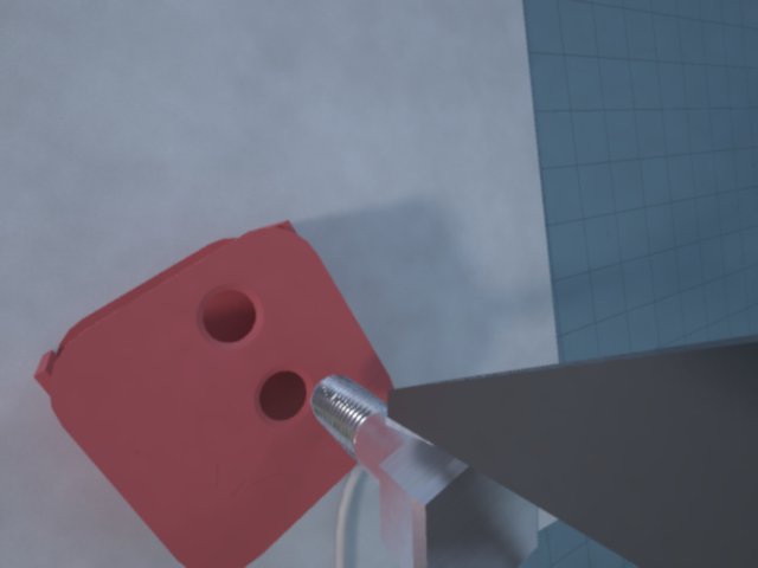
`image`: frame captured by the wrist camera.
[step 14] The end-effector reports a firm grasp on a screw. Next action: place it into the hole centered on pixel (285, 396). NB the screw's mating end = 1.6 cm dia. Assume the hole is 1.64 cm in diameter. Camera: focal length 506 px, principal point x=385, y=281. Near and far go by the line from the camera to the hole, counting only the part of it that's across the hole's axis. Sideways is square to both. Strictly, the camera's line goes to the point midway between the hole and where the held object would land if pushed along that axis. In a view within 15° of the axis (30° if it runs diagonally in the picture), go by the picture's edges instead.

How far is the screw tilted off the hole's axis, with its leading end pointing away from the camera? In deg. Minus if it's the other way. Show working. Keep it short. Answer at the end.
If it were straight, the screw would be seen about 29° from end-on
It's seen about 23° from end-on
Its tail end leans 29 - 23 = 6° towards the camera, so its leading end points away from the camera
So: 6
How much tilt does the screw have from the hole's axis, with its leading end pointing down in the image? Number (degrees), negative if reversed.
-6
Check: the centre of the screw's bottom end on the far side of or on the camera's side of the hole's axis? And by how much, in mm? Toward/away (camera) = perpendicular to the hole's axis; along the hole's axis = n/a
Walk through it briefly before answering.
Leading end at x=334, y=398, hole at x=285, y=396
Gap along the axis ≈ 12.7 mm
Pushed straight in, it lands at x=317, y=391
Its miss has a component of 26.6 px away from the camera
Scale that way ≈ 2.73 px/mm
Offset = 26.6 / 2.73 = 9.7 mm
So: 9.7 mm to the far side
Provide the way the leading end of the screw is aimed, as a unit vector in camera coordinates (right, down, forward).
[-0.40, -0.04, 0.92]
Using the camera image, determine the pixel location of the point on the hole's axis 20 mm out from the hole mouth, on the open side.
x=309, y=409
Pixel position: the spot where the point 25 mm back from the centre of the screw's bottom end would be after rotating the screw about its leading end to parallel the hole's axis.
x=373, y=417
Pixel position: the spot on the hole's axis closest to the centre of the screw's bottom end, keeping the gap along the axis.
x=299, y=404
